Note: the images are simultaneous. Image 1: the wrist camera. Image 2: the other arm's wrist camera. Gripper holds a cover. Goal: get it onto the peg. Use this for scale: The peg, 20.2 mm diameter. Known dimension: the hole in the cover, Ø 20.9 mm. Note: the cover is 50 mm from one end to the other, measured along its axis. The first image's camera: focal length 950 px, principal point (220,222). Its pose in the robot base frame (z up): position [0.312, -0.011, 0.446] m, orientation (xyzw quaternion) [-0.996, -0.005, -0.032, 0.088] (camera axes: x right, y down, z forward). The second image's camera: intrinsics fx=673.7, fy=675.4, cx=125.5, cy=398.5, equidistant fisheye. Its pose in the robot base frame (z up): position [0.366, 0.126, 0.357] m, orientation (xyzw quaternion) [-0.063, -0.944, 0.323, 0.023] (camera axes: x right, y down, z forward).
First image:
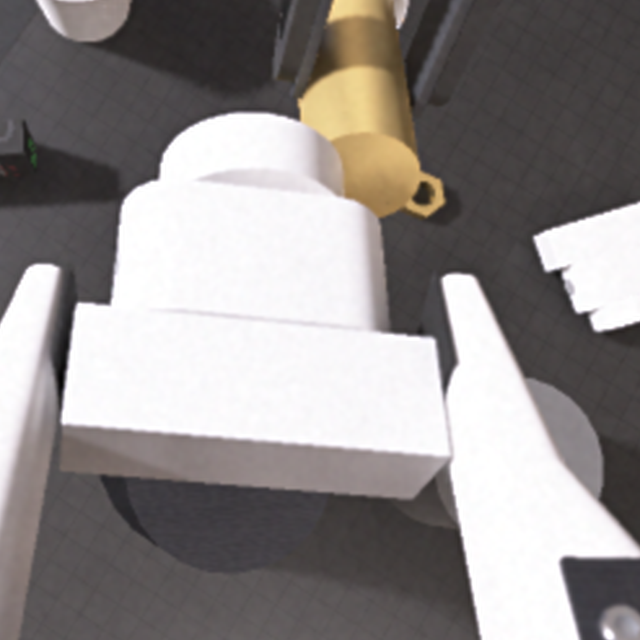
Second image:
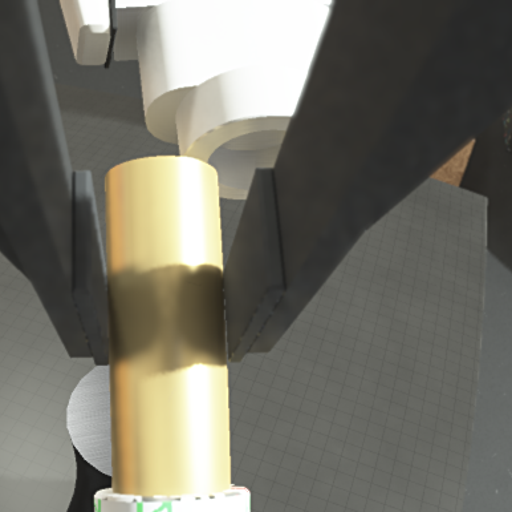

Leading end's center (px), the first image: (251,173)
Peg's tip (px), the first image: (360,178)
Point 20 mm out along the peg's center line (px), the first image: (368,263)
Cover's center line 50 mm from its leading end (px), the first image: (250,460)
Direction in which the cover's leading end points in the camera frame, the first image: [0.02, -0.81, 0.59]
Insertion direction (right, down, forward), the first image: [0.05, -0.70, 0.72]
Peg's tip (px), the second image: (161,177)
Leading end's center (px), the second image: (263,161)
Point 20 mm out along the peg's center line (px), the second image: (156,81)
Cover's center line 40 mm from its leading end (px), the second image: (231,7)
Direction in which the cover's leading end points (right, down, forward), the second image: [0.07, 0.98, -0.21]
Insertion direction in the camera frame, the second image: [0.03, 1.00, -0.04]
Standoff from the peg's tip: 3.1 mm
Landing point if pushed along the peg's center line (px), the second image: (264,177)
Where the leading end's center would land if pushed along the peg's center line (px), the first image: (252,161)
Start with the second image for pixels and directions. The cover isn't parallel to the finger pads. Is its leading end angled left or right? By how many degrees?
0°
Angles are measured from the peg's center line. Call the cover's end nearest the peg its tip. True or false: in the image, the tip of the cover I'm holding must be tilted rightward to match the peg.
False
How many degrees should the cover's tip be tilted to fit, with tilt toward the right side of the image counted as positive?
-4°
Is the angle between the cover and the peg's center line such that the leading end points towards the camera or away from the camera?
Towards
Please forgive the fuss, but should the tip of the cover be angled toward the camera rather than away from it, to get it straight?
No
